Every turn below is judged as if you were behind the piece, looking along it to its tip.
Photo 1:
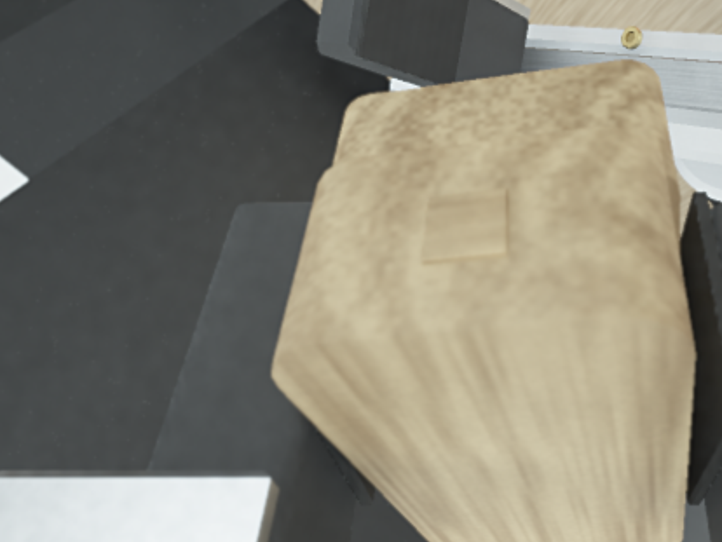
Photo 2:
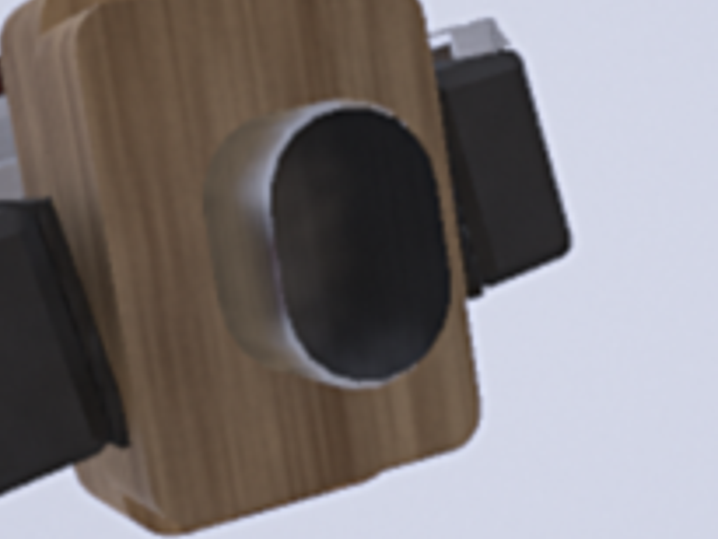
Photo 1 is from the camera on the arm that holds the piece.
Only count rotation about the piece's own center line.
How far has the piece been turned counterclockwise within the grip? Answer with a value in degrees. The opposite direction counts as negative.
9.3
